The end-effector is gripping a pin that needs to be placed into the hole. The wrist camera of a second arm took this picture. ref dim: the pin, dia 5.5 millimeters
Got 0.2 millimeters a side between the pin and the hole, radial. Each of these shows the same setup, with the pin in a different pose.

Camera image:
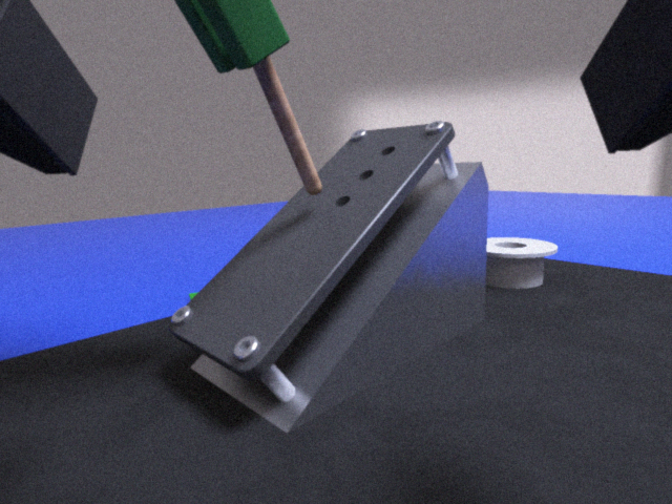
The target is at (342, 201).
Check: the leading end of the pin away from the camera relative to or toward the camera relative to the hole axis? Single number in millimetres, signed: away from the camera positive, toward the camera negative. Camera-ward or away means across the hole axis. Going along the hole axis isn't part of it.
4
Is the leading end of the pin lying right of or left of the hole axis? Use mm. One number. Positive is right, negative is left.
-6
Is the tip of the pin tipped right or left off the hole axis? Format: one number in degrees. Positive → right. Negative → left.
-6.2
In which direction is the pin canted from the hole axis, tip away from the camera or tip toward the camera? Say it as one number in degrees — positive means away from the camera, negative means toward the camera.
1.8
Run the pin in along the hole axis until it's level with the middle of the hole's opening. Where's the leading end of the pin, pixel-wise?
(323, 205)

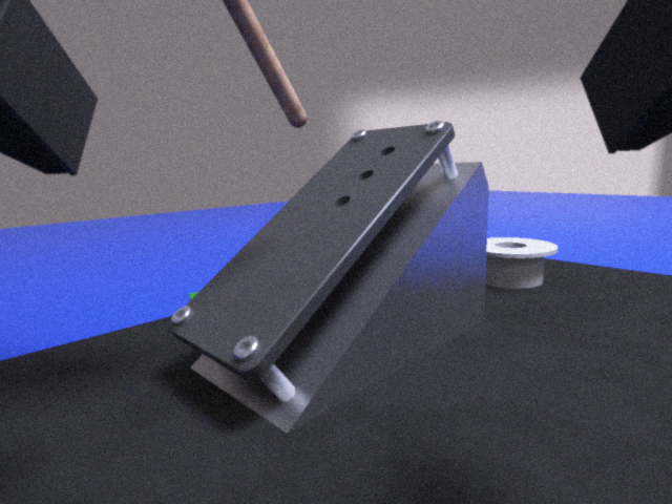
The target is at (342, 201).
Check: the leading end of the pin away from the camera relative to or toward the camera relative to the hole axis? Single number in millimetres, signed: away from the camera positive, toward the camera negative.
0
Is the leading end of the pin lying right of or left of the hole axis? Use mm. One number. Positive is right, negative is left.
0
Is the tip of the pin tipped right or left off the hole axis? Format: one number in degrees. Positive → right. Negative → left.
0.0
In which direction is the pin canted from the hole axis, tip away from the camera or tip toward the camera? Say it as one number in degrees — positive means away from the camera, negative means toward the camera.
0.0
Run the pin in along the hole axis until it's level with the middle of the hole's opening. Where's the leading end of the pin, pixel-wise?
(342, 201)

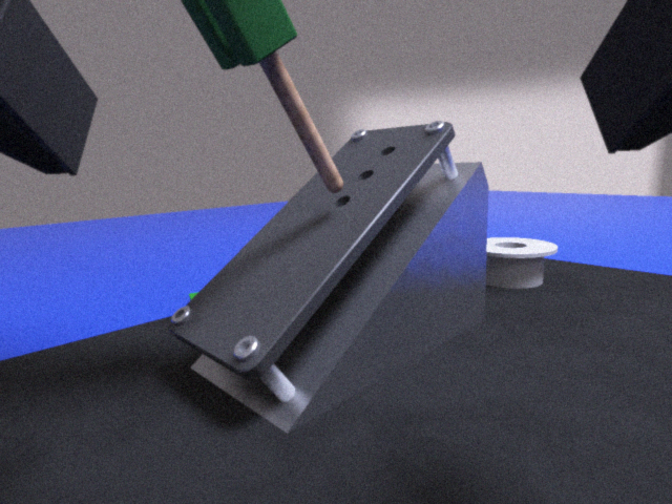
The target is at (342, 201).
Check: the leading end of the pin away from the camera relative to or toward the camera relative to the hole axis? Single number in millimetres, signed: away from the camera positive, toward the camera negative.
-4
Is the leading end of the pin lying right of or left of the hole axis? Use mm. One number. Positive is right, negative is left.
0
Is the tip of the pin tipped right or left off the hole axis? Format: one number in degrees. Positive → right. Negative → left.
-0.3
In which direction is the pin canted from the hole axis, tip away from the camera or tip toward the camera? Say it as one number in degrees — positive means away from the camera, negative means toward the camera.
0.4
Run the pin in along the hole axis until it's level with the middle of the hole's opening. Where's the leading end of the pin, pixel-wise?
(345, 205)

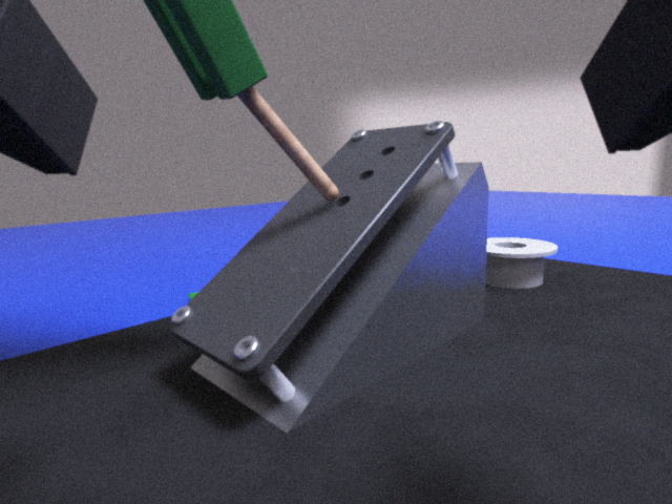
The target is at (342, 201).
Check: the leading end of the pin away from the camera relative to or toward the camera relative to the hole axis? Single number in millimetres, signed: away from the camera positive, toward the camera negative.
1
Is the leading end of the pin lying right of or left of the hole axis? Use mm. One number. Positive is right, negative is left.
-2
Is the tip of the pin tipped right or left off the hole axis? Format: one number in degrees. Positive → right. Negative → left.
11.3
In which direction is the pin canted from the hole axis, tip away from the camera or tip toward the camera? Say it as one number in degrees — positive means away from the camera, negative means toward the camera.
-14.5
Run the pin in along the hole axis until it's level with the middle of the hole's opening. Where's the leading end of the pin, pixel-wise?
(337, 202)

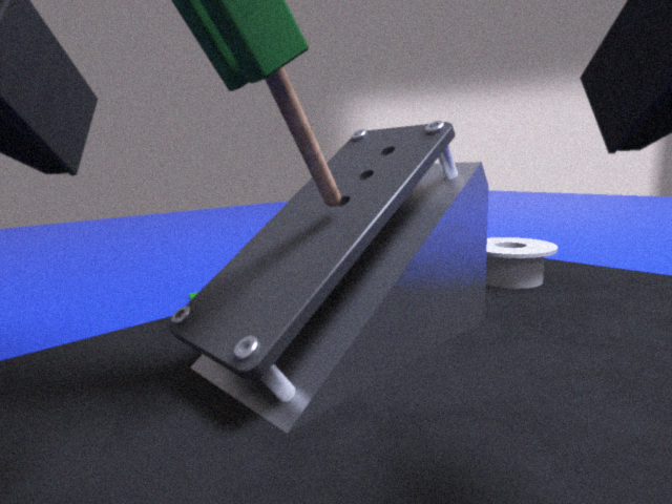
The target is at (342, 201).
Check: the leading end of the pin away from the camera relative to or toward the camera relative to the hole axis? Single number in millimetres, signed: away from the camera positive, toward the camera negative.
-6
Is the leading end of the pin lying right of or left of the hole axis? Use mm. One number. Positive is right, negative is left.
-2
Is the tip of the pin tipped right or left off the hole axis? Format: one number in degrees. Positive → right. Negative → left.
-3.1
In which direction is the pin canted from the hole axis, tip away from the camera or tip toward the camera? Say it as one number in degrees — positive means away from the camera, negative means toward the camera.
9.1
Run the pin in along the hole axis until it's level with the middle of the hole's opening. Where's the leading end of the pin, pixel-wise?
(339, 212)
